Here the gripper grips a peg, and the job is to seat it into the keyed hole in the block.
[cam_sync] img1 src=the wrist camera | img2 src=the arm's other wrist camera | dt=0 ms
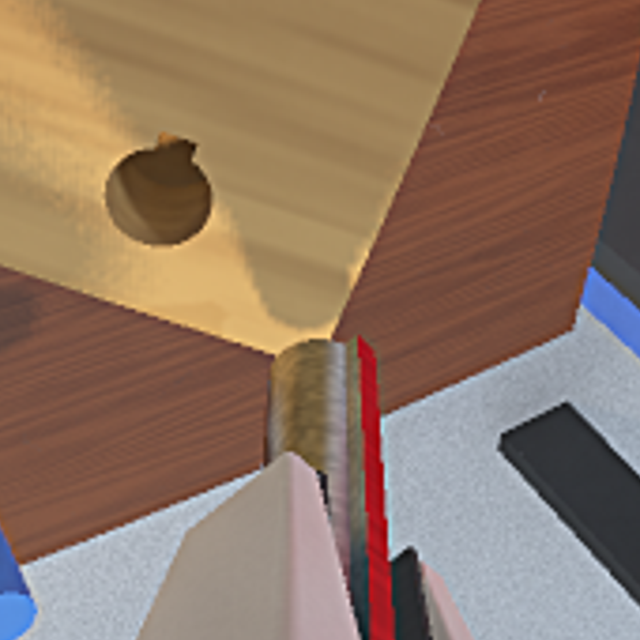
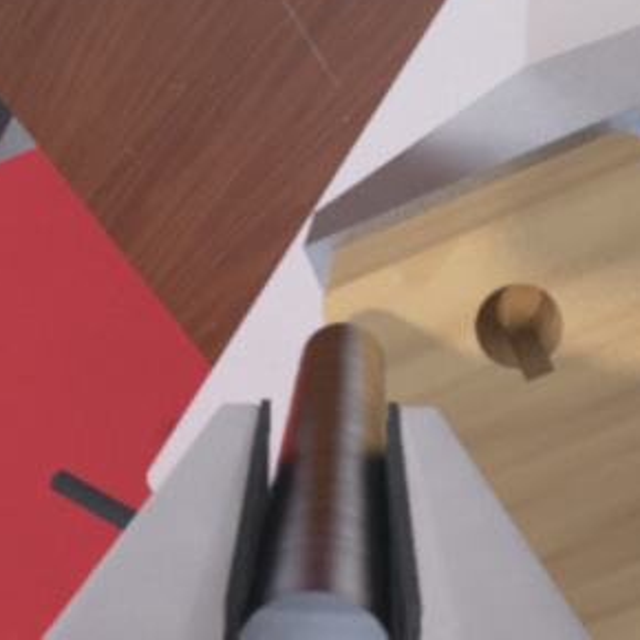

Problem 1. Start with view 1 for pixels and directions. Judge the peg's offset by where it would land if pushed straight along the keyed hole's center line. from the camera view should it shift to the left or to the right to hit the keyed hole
to the left
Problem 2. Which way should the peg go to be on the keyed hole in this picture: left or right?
left
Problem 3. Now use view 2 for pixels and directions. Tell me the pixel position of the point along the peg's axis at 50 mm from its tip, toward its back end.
(317, 621)
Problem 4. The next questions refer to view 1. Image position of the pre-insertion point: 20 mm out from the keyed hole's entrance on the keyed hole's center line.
(133, 284)
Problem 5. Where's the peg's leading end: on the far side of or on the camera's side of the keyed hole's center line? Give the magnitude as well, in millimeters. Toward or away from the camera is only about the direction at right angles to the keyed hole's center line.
Far side, 14 mm
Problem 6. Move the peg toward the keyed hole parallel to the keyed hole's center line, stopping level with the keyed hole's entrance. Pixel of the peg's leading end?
(317, 322)
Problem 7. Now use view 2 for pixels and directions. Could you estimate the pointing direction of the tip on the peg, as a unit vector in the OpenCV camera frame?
[0.02, -0.09, 1.00]
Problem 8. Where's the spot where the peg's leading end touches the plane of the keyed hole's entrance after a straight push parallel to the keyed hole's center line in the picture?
(345, 331)
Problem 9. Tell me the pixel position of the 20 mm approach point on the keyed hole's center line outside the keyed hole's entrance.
(546, 382)
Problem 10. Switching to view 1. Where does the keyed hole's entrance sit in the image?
(158, 198)
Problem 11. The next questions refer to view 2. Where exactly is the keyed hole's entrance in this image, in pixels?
(519, 326)
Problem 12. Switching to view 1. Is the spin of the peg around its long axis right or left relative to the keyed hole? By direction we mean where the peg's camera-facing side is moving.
Right
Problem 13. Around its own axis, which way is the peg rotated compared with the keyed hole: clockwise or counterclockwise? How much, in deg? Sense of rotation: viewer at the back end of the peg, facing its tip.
Clockwise, 26 degrees
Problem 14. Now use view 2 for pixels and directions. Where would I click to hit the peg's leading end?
(342, 363)
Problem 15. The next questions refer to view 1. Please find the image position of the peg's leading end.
(317, 380)
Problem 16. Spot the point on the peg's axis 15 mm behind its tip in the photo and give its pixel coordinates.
(317, 463)
